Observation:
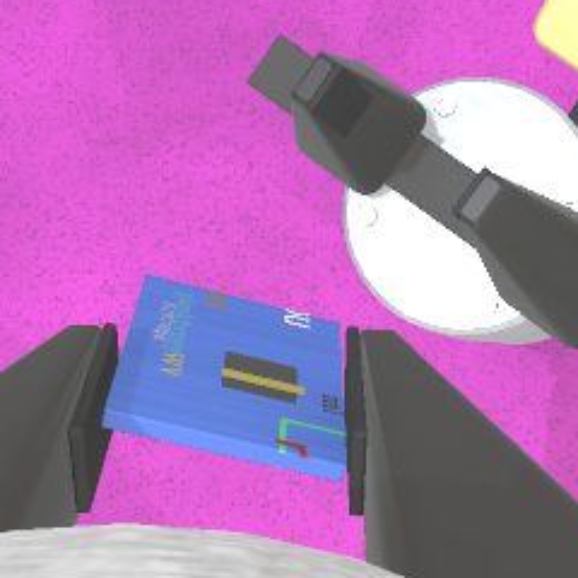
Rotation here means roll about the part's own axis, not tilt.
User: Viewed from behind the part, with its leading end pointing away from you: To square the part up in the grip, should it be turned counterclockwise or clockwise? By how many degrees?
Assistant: 15° counterclockwise
